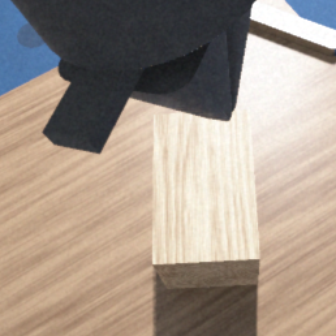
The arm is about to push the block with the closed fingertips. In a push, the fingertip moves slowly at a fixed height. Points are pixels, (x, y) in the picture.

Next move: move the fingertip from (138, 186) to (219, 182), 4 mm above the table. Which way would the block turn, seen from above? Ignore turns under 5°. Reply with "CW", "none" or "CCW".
CW
